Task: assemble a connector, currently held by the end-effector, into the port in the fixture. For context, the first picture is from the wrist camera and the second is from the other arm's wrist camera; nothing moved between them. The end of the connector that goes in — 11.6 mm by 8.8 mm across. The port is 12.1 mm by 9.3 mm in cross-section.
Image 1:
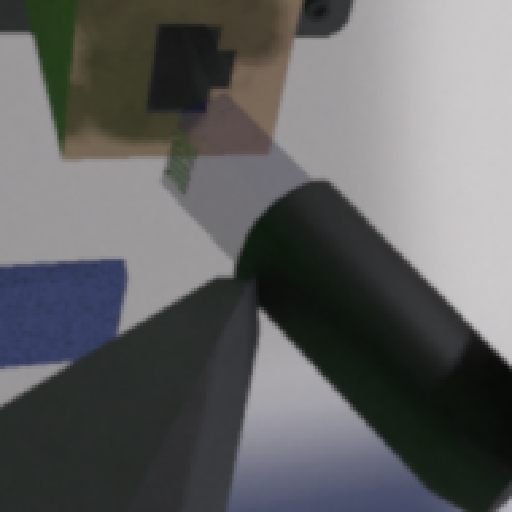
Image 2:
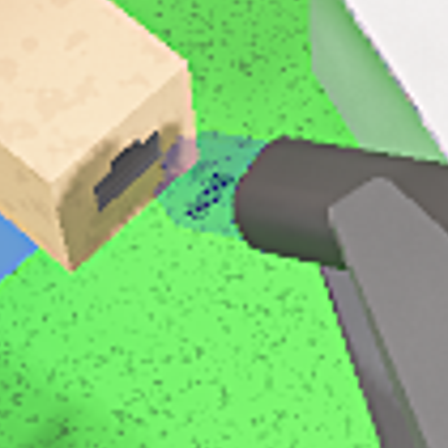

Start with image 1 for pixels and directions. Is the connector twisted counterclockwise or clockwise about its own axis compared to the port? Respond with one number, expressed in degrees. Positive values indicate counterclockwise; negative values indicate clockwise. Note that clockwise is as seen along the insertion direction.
2
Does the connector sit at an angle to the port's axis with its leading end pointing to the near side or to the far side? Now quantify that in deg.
Near side, 23 degrees
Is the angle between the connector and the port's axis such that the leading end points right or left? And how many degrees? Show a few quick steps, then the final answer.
Leading end at (192, 137)
30 mm back along its center line: (372, 326)
If it were straight, that would be at (259, 328)
The difference has a component of 110.9 px right
At about 10.13 px/mm, that's 110.9 / 10.13 = 10.9 mm
Its tail end leans asin(10.9 / 30) = 21° that way, so its leading end points left
So: Left, 21 degrees
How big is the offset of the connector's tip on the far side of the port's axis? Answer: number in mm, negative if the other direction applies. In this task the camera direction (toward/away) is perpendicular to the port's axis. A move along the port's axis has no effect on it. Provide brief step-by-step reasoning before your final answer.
Image 1: leading end at (192, 137), port at (183, 69)
Image 2: leading end at (186, 177), port at (128, 171)
Let g be the gap along the axis, d the offset away from image 1's camera, and s the offset to the right in image 1
s ≈ -1.6 mm
In image 1 it looks 7.3 mm out along the axis: 0.6 g + 0.8 d + 0.01 s = 7.3
In image 2 it looks 6.5 mm out along the axis: 0.91 g - 0.02 d - 0.42 s = 6.5
Solving: g = 6.5 mm, d = 4.3 mm
So: 4.3
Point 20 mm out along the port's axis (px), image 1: (224, 181)
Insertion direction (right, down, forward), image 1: [-0.37, -0.61, 0.70]
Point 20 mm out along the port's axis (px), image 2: (235, 259)
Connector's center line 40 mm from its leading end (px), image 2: (421, 222)
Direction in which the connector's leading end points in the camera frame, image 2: [-0.75, -0.22, 0.63]
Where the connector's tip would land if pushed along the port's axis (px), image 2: (152, 149)
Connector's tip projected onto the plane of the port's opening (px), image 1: (179, 102)
